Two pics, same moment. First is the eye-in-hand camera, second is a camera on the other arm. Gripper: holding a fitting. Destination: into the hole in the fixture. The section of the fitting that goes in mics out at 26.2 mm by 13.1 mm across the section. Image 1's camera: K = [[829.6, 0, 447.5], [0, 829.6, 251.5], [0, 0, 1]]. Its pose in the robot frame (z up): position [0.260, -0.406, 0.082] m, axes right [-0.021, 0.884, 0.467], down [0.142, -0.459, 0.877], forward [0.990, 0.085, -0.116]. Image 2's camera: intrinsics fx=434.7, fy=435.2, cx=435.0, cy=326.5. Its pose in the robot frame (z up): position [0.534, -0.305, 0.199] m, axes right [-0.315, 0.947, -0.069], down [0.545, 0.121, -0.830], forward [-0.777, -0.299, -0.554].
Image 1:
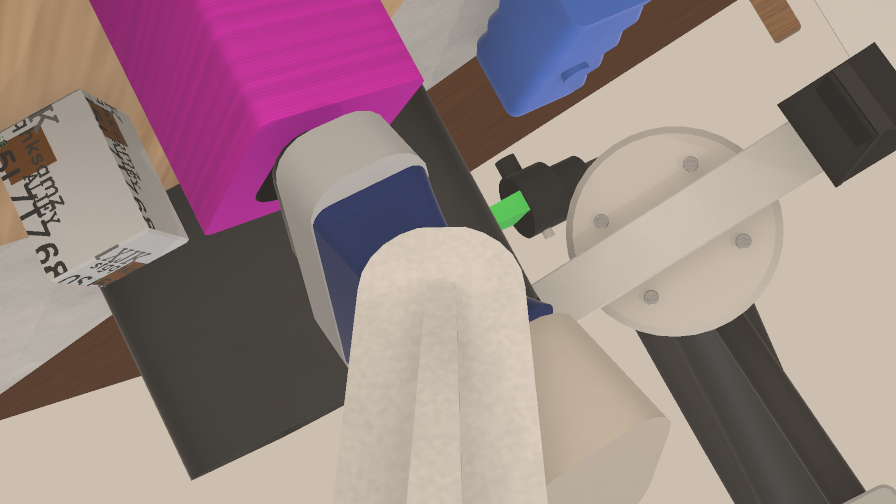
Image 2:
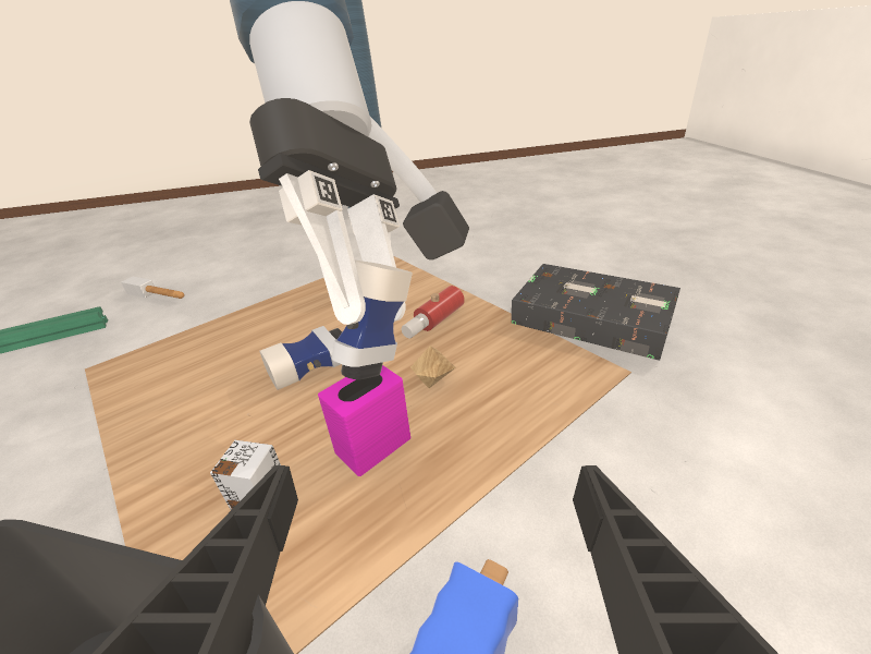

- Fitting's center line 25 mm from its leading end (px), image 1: x=411, y=310
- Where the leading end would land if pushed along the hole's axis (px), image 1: x=301, y=158
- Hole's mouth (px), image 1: x=306, y=162

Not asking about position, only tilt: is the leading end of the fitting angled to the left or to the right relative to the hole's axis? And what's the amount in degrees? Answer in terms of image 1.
Left, 8 degrees
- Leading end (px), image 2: x=361, y=373

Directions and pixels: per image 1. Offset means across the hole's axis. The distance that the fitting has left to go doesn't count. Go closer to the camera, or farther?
Farther.

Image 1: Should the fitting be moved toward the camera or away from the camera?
away from the camera
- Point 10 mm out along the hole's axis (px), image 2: x=357, y=372
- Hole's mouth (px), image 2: x=360, y=386

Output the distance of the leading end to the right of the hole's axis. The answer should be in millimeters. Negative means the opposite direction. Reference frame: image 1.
-0.4

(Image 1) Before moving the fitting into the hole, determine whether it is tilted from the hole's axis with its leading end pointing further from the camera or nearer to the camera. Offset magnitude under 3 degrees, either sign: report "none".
Further

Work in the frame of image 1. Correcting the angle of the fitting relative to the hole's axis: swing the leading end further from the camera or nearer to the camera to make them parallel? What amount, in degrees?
Nearer, 28 degrees
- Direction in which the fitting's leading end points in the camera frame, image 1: [-0.55, -0.63, 0.55]
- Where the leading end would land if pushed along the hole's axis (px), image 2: x=362, y=382

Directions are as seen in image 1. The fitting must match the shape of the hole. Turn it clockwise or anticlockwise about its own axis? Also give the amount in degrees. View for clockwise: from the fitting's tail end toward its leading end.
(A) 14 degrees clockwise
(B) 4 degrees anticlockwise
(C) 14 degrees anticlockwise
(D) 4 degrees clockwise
A

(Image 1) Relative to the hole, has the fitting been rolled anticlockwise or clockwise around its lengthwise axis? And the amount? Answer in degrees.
Anticlockwise, 14 degrees
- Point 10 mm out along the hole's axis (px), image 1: x=336, y=221
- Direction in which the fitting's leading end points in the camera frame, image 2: [-0.23, 0.96, 0.17]
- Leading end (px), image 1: x=320, y=194
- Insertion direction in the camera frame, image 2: [0.07, 0.83, 0.55]

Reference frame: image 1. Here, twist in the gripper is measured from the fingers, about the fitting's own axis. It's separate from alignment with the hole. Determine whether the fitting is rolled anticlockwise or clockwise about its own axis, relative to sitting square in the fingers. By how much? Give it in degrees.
0 degrees

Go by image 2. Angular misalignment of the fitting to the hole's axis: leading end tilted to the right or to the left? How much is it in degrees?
Left, 23 degrees
